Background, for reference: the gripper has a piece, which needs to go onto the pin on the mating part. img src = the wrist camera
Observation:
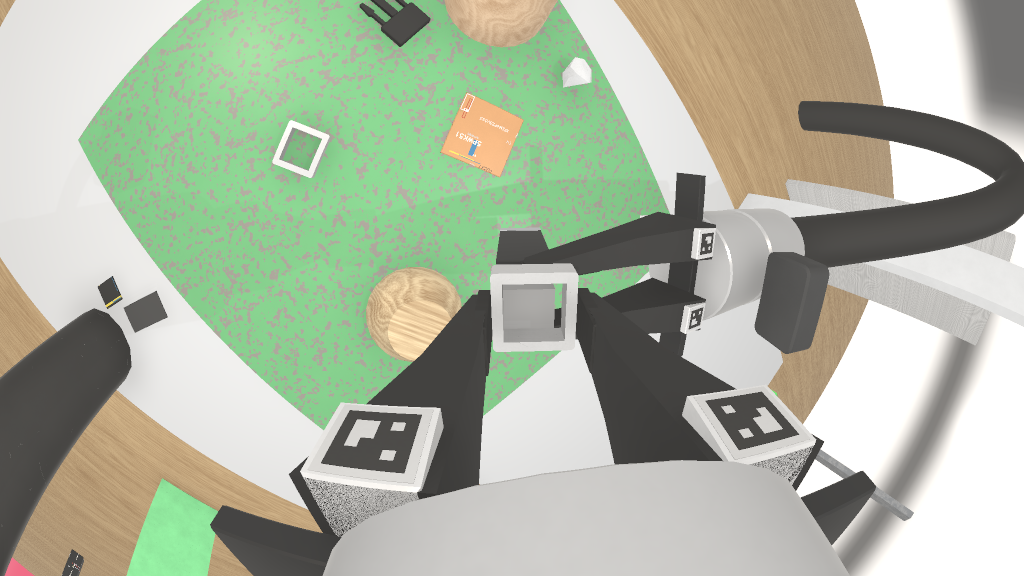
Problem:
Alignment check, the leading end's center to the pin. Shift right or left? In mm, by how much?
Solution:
Left, 3 mm
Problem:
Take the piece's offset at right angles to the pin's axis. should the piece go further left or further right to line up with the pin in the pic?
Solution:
further left
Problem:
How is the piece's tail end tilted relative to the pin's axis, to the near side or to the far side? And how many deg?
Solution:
0°
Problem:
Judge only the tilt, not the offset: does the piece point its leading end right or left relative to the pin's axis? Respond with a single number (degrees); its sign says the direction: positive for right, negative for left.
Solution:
0
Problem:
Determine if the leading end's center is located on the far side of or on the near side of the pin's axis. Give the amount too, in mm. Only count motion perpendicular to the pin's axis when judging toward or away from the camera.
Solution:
Near side, 6 mm
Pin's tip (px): (527, 314)
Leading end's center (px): (532, 302)
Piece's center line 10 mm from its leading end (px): (534, 311)
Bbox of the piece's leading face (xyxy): [491, 263, 573, 338]
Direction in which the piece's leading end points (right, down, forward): [0.00, -0.34, 0.94]
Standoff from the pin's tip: 0 mm
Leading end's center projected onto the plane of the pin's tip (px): (532, 301)
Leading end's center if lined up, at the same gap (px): (527, 314)
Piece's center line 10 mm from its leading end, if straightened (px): (534, 311)
